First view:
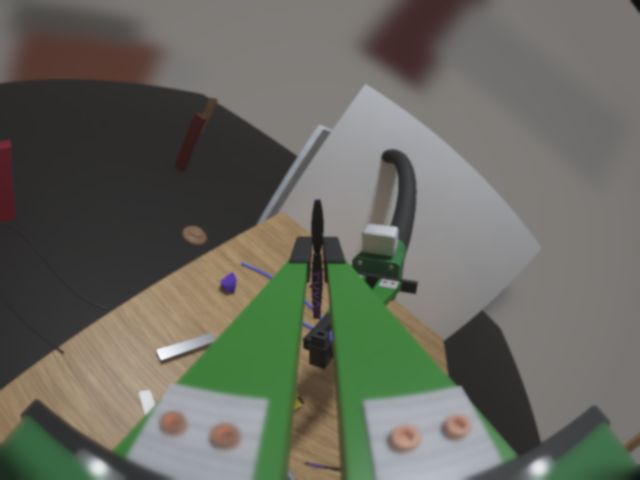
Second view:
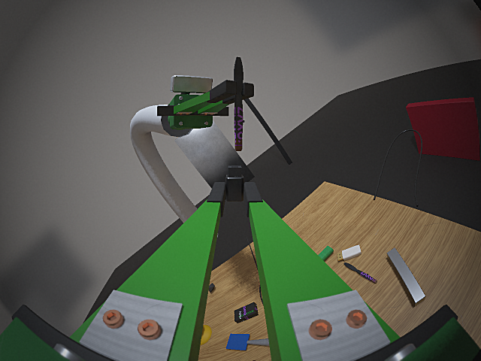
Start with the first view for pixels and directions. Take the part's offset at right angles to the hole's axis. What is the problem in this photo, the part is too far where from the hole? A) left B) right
A
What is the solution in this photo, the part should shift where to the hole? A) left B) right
B
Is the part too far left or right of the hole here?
left
